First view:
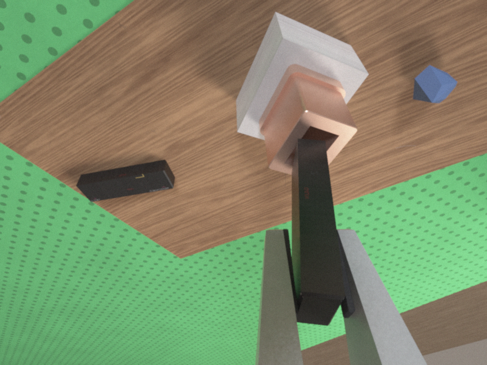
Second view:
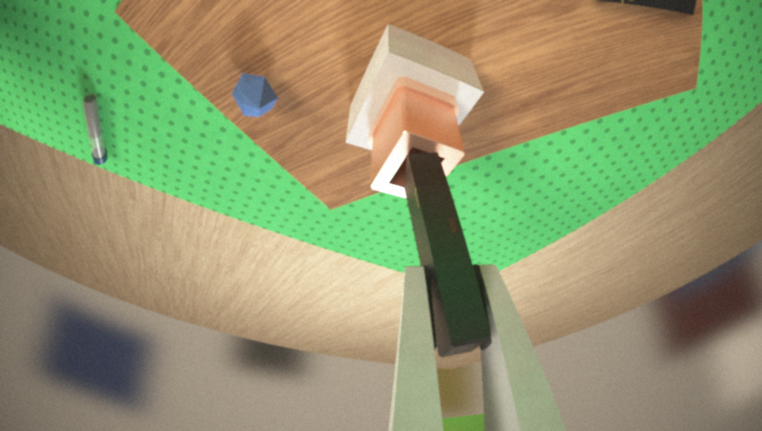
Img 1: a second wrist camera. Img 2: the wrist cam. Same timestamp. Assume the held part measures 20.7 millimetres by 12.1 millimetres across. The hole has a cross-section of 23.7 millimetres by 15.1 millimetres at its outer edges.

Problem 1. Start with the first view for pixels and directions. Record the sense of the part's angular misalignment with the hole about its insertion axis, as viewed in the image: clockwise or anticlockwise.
anticlockwise

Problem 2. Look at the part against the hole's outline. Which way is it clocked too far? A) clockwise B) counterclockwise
B

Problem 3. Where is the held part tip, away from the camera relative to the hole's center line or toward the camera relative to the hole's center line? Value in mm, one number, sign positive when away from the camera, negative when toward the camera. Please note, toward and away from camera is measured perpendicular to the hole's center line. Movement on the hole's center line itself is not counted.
2.2

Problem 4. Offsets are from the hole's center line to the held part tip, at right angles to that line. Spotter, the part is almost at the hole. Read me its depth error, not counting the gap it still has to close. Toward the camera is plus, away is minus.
-2.2 mm

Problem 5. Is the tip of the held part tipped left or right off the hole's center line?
right

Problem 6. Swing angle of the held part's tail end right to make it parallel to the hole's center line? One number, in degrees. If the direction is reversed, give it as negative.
7

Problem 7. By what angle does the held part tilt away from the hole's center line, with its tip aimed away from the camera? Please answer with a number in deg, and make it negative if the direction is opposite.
5
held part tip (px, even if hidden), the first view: (307, 156)
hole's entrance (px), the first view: (310, 149)
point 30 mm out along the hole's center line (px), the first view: (324, 200)
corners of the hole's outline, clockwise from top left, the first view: (310, 125), (339, 135), (311, 170), (284, 163)
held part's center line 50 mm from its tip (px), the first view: (312, 247)
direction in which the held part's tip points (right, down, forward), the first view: [0.11, -0.70, 0.70]
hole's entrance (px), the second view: (415, 171)
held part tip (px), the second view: (419, 169)
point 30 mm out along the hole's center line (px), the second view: (419, 232)
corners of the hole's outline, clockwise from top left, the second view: (412, 146), (445, 158), (418, 192), (387, 183)
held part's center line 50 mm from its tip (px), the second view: (448, 284)
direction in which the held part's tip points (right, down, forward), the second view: [-0.14, -0.83, 0.53]
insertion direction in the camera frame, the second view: [0.01, -0.82, 0.58]
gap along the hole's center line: 1.3 mm
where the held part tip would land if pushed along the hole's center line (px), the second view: (419, 166)
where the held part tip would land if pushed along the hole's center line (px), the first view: (307, 154)
